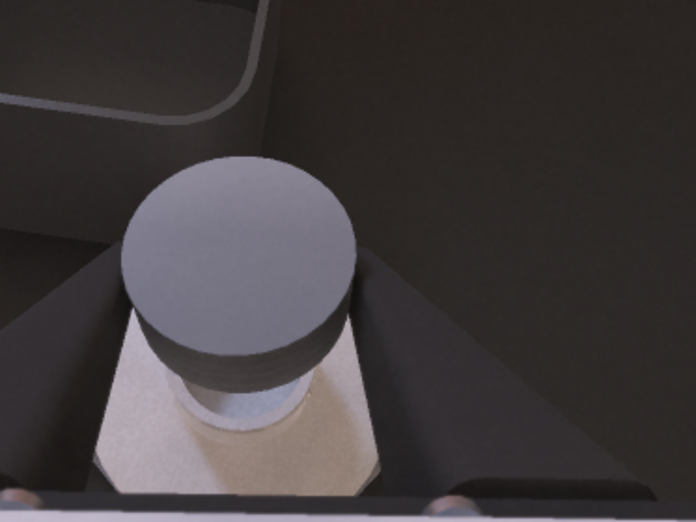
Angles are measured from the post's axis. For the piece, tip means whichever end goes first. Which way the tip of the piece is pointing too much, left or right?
It points too much to the right.
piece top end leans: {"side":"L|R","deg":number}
{"side":"L","deg":4.0}
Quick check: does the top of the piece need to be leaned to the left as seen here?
No.
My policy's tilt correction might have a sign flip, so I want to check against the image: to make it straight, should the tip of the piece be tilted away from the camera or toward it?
The tip should be tilted away from the camera.
